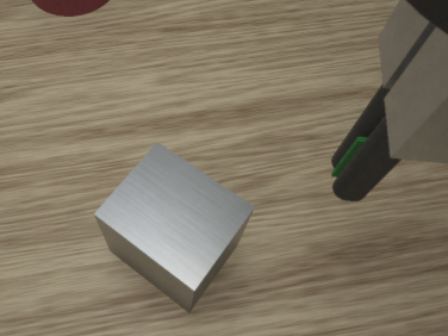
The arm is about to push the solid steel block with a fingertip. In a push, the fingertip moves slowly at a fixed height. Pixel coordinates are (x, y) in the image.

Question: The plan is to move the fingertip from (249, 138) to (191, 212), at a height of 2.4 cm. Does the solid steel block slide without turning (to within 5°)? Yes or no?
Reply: Yes
